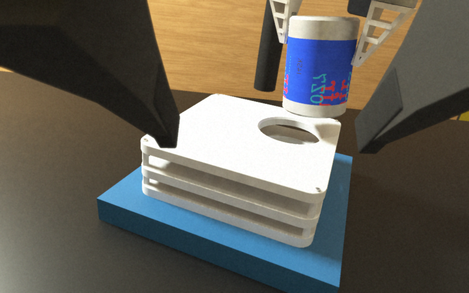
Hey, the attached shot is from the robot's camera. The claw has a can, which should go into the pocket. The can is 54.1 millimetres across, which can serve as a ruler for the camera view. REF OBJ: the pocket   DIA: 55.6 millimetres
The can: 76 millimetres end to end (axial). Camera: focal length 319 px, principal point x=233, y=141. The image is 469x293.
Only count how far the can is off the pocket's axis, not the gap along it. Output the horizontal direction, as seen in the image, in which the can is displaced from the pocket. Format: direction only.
right
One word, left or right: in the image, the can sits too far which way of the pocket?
right
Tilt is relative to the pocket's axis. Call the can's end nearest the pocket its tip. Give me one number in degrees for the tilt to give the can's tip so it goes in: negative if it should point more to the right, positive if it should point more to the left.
+5°
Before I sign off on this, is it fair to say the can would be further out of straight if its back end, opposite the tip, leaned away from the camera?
Yes
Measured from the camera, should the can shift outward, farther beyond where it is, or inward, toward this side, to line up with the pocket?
Inward
